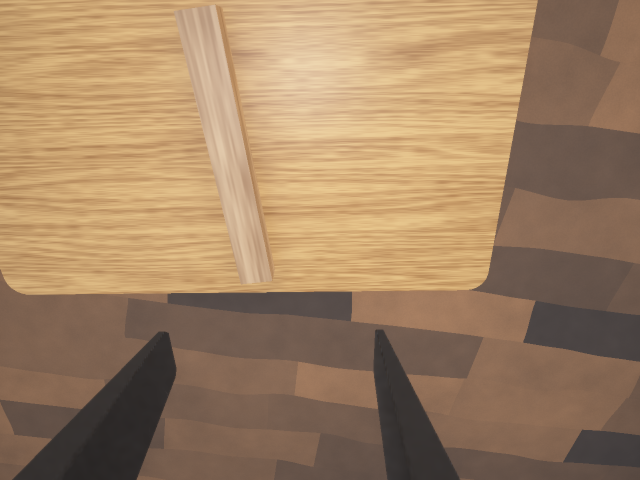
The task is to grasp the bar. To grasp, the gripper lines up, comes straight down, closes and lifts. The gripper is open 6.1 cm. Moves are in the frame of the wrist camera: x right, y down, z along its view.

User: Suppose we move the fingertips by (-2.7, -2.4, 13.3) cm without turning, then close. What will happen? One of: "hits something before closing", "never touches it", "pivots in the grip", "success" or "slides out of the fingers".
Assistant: success

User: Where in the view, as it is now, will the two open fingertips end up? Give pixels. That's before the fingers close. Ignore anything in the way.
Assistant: (207, 254) and (303, 253)

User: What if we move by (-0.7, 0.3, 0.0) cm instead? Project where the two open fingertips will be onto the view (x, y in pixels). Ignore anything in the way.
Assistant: (148, 361) and (349, 359)

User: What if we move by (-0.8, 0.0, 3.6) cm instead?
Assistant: (186, 325) and (342, 324)

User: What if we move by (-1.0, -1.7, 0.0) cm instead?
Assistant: (138, 295) and (339, 293)

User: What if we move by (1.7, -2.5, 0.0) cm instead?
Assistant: (229, 268) and (431, 265)

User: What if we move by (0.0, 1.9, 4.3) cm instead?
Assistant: (210, 368) and (359, 367)

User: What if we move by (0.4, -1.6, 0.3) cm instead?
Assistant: (189, 296) and (385, 294)
